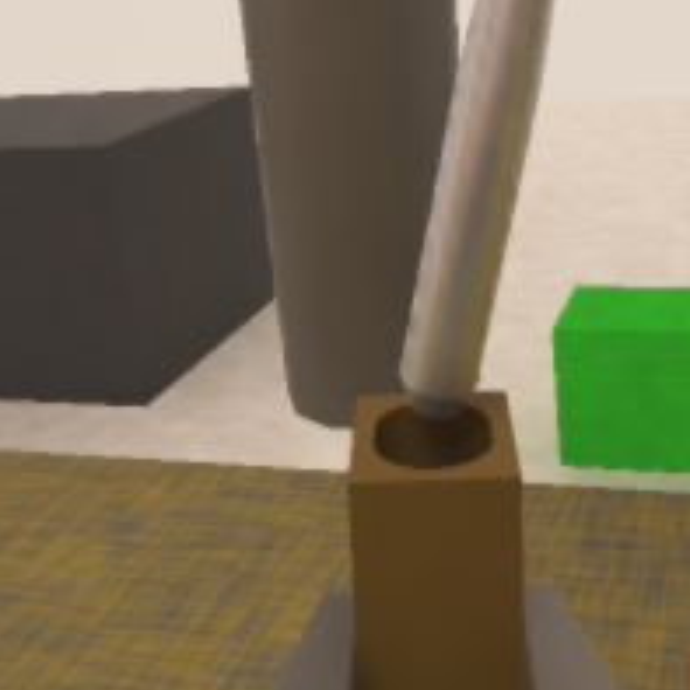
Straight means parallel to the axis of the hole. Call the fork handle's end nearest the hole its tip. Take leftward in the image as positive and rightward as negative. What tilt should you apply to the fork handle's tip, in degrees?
-12°
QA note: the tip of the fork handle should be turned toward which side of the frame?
Right
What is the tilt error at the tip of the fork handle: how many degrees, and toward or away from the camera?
3° away from the camera
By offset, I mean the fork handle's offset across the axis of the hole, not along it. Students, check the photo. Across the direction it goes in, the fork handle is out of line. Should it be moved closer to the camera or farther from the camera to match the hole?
Closer
